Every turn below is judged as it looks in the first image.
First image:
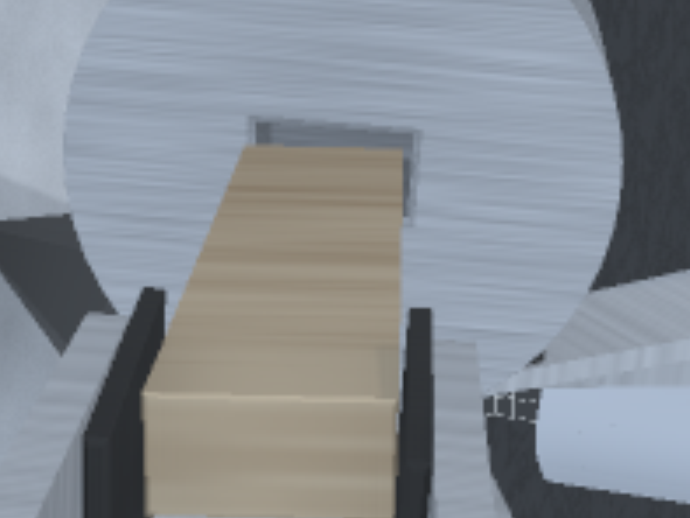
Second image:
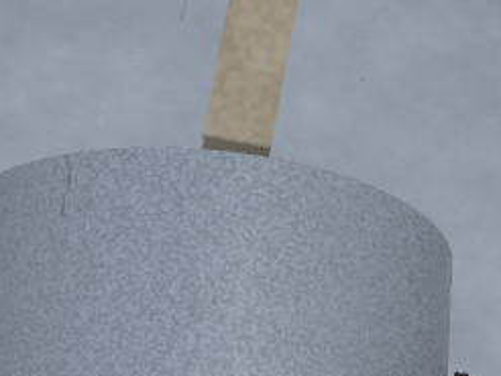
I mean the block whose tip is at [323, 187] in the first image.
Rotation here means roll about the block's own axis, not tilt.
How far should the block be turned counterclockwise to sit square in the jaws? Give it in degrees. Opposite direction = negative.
-3

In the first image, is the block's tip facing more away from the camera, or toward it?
away
